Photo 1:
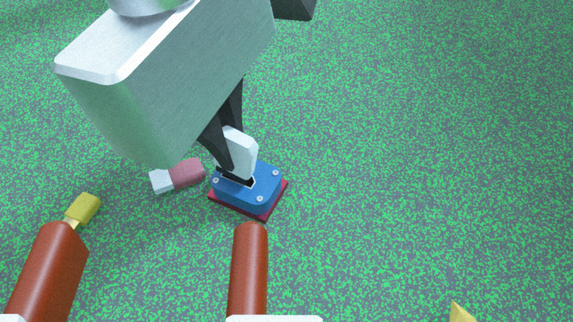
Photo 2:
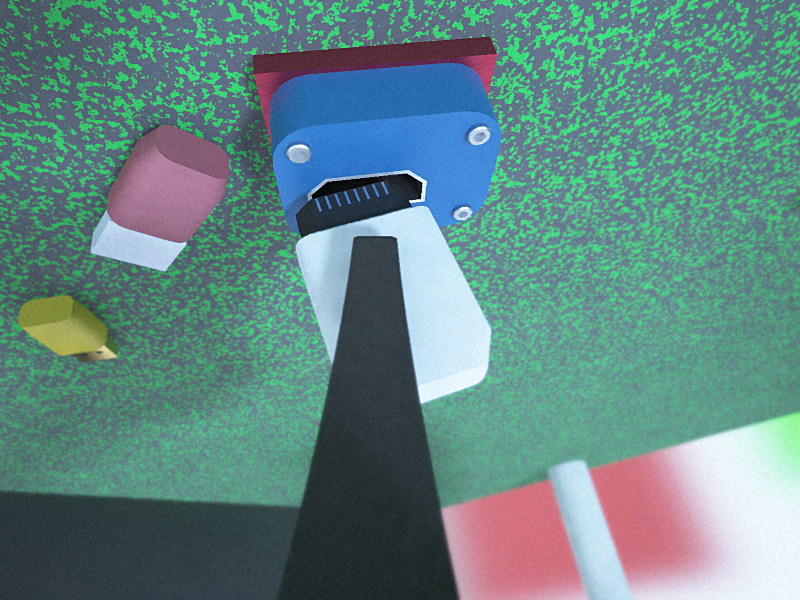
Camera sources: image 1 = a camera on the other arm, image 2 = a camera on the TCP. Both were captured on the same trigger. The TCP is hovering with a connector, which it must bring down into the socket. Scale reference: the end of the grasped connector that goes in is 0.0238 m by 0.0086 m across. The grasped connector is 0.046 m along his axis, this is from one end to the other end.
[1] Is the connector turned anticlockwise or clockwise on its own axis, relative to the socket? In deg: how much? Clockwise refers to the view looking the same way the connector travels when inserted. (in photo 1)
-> 0°

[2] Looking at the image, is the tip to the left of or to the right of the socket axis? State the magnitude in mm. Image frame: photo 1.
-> 3.5 mm left

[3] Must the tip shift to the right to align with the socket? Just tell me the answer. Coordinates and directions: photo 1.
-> Yes

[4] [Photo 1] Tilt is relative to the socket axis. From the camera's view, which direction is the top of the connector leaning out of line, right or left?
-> Right

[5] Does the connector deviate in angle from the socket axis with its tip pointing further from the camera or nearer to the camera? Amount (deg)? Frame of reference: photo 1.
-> 5° further

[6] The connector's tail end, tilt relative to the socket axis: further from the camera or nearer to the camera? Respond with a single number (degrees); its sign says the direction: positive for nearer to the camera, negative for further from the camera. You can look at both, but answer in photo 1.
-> 5

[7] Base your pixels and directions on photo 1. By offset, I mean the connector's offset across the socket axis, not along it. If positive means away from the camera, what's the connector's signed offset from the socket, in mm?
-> +2.4 mm
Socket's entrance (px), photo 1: (239, 177)
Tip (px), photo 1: (233, 173)
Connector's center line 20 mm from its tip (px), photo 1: (234, 158)
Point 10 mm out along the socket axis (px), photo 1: (237, 169)
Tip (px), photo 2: (349, 202)
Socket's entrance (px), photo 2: (367, 191)
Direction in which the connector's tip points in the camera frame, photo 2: [-0.35, -0.81, 0.48]
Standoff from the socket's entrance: 2.2 mm
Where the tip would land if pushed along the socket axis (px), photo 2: (348, 194)
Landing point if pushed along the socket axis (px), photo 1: (233, 175)
